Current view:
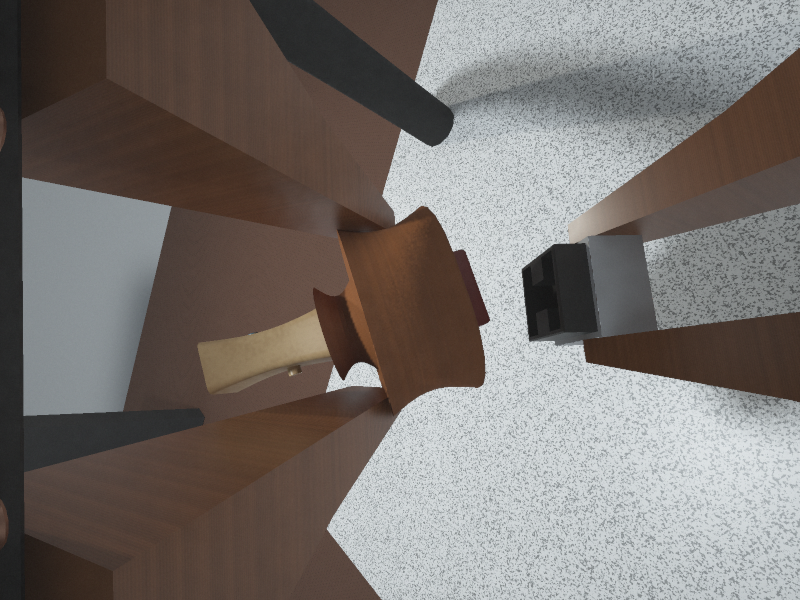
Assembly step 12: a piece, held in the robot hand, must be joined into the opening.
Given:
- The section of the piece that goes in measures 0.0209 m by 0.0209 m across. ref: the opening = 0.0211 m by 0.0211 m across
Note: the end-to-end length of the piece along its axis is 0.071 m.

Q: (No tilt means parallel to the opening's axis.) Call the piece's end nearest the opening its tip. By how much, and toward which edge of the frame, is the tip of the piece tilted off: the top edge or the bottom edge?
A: 15° toward the top edge
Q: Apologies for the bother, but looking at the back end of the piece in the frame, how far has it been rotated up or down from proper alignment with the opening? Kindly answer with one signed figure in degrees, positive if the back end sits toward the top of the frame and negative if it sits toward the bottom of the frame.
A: -15°
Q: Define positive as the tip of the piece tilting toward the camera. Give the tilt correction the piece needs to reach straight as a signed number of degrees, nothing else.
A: 3
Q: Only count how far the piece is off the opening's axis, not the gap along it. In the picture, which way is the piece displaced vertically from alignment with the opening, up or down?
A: Up
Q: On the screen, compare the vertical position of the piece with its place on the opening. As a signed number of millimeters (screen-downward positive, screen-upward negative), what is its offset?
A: -1.8 mm
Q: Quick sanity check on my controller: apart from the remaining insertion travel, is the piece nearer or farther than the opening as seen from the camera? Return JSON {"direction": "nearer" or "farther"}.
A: {"direction": "farther"}
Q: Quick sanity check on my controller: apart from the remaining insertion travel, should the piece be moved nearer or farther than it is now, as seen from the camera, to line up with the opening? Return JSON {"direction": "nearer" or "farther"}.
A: {"direction": "nearer"}
